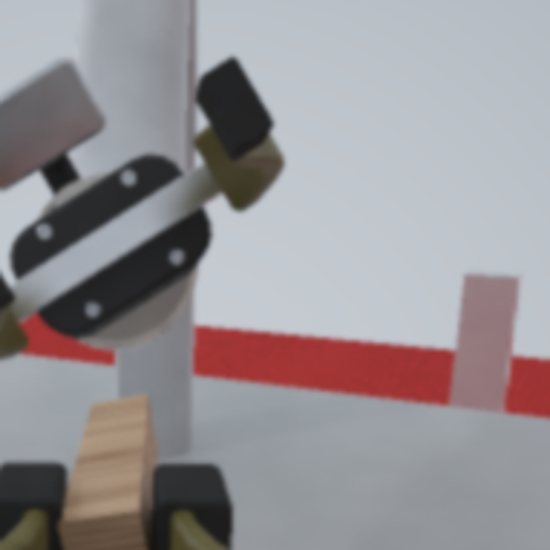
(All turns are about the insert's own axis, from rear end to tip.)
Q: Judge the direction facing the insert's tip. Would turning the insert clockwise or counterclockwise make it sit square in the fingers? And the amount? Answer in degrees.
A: 11° counterclockwise
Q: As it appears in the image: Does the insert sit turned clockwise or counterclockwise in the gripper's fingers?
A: Counterclockwise
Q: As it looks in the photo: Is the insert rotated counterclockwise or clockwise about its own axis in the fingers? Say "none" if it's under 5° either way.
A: Counterclockwise
